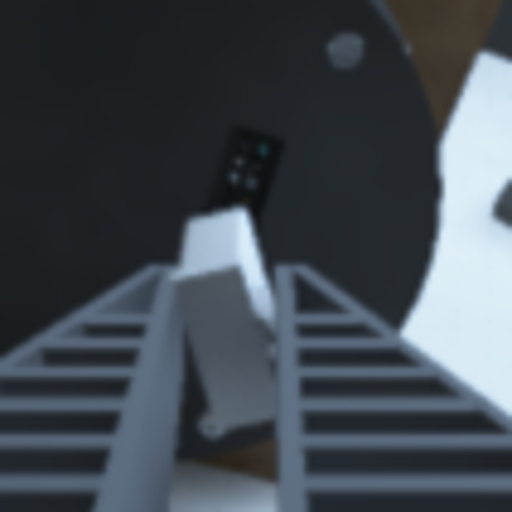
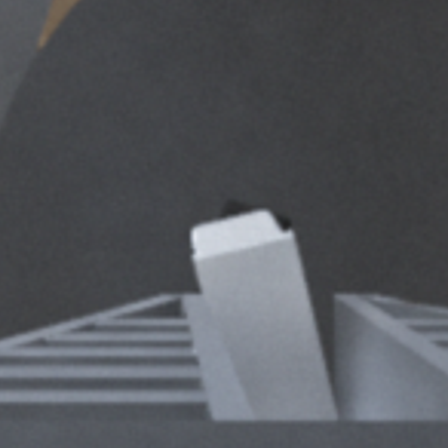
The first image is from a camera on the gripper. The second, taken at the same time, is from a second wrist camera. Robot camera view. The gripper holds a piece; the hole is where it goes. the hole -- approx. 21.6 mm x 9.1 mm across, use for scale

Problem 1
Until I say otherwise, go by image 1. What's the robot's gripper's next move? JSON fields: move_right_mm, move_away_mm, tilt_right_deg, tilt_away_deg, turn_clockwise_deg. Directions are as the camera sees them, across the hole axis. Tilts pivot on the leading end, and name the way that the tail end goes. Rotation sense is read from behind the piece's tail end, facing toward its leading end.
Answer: {"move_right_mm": -0.1, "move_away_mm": -3.1, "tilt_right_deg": 0, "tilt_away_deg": 0, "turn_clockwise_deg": 31}

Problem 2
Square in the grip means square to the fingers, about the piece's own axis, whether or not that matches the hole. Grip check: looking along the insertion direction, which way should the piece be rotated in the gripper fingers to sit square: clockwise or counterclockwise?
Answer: Clockwise

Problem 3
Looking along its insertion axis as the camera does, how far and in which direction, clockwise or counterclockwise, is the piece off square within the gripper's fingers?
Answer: It's 14° counterclockwise off square in the fingers.
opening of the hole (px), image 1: (239, 192)
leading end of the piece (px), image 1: (233, 281)
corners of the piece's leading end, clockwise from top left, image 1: (185, 221), (244, 207), (280, 337), (223, 349)
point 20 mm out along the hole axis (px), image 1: (236, 243)
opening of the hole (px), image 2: (234, 288)
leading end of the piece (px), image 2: (253, 315)
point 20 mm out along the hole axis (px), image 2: (247, 329)
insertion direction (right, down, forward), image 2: [0.00, 0.00, 1.00]
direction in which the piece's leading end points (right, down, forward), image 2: [0.00, 0.00, 1.00]
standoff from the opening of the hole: 26.1 mm
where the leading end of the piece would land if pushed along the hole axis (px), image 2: (235, 264)
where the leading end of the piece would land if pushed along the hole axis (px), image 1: (238, 210)
